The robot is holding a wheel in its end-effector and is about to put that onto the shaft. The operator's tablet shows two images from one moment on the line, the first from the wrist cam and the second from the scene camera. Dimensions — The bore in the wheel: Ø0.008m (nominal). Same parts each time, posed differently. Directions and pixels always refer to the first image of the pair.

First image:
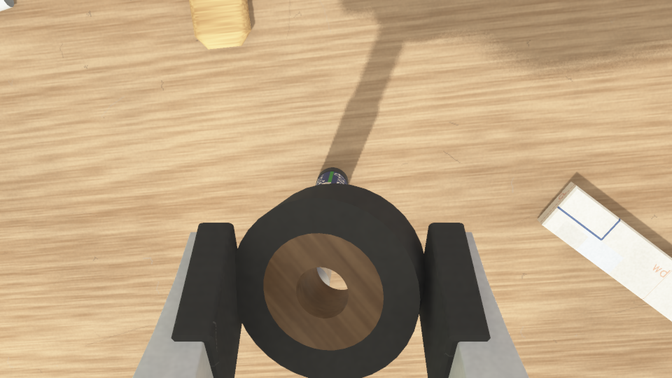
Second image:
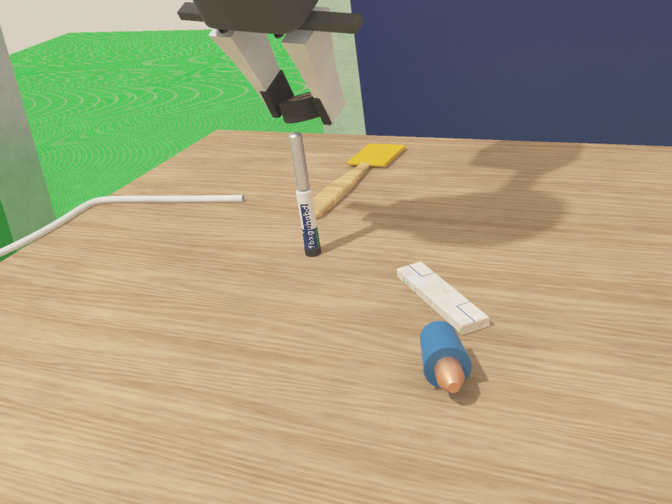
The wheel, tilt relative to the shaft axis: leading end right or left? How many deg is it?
right, 11°

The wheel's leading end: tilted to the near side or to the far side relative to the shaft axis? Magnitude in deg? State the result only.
far side, 1°

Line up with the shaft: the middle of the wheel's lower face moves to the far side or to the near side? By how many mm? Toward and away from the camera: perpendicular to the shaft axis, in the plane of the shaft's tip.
far side, 8.2 mm

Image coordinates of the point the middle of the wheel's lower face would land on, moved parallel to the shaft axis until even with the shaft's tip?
[341, 249]

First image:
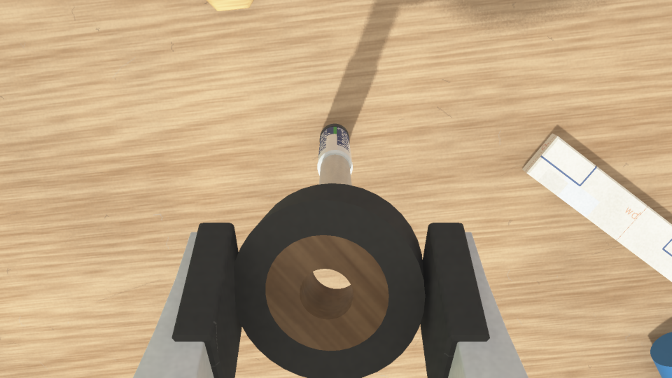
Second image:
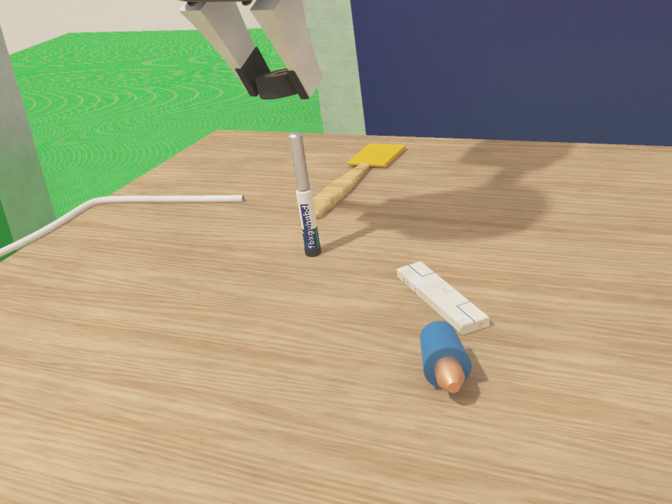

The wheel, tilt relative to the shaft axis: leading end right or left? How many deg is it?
right, 7°

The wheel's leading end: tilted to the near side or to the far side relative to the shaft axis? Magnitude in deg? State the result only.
far side, 3°

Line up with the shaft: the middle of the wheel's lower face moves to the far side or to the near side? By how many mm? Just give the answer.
near side, 2.4 mm

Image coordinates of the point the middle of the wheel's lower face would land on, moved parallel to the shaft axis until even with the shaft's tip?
[335, 218]

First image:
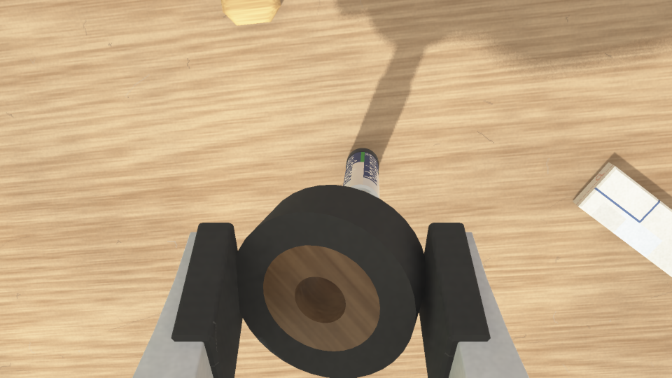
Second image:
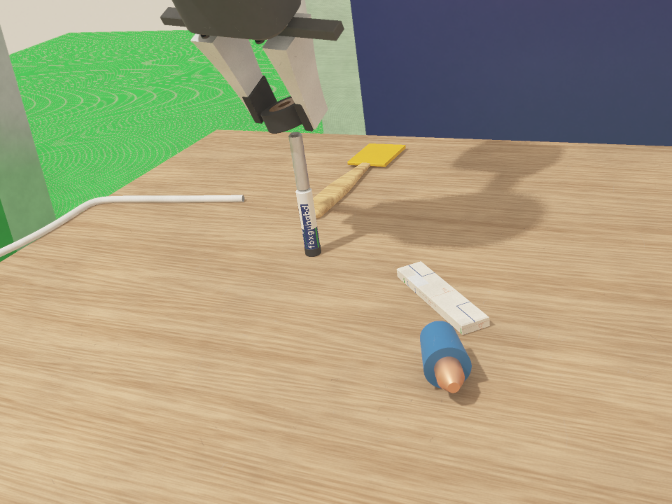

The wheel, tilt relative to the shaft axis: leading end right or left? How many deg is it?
right, 13°

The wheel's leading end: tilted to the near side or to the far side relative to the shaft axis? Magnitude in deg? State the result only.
near side, 8°

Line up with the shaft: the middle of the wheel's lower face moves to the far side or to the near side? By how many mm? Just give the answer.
far side, 2.1 mm

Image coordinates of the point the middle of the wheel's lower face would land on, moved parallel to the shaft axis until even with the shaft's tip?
[343, 250]
